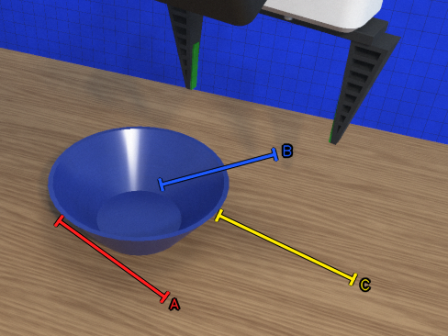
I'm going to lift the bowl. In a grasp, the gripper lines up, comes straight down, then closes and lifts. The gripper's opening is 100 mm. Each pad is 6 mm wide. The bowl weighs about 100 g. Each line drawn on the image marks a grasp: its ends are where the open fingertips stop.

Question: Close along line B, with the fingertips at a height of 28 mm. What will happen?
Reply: It swings in the fingers, since they grip too far from its center of mass.
